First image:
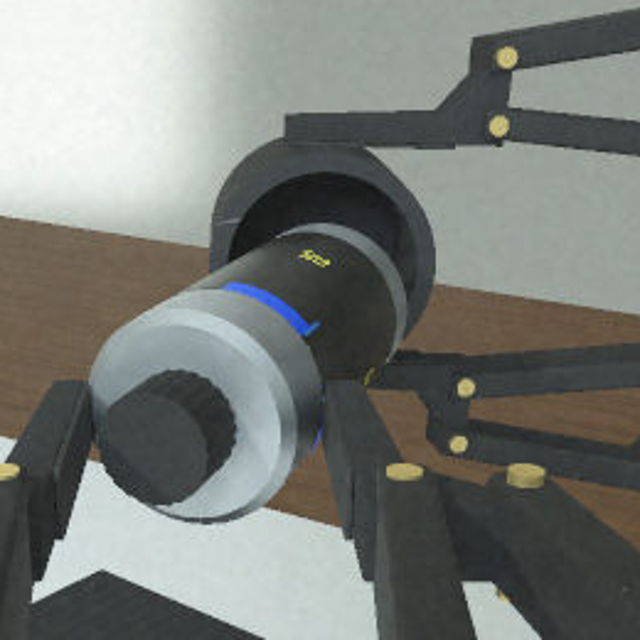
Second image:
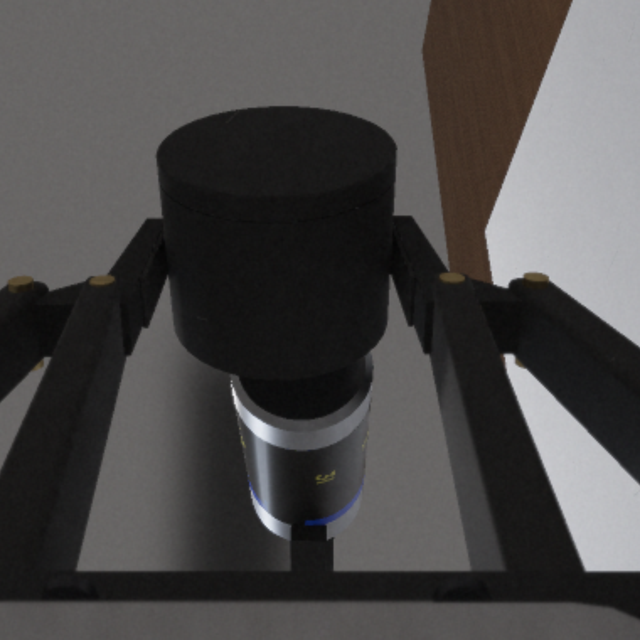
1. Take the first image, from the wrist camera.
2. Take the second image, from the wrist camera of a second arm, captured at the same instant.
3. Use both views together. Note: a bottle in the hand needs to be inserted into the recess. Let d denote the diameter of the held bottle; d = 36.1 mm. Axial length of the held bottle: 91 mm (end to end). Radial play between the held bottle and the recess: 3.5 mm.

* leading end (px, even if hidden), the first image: (326, 305)
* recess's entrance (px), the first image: (322, 268)
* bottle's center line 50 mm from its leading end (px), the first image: (247, 370)
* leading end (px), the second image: (301, 361)
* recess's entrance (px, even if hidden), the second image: (280, 312)
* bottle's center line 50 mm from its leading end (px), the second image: (305, 450)
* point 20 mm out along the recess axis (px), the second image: (281, 378)
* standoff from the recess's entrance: 15 mm
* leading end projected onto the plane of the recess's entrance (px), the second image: (300, 312)
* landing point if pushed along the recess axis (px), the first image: (320, 289)

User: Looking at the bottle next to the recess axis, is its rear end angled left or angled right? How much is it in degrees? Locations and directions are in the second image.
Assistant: right, 1°

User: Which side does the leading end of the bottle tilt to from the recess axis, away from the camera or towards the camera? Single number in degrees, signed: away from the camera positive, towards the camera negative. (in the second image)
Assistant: -21

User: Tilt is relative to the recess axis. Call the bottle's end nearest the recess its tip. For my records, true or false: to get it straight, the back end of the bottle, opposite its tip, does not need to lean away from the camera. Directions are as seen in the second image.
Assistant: True

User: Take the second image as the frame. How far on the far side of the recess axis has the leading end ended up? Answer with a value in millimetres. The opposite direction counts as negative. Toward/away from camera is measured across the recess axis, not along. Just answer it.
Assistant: 0

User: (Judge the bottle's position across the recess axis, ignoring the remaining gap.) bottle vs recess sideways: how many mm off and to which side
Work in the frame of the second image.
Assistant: 5 mm, right

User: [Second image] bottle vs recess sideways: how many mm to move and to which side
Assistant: 5 mm, left

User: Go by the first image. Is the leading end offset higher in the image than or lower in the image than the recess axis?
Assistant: lower

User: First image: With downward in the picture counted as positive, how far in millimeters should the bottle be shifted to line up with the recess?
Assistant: -5 mm
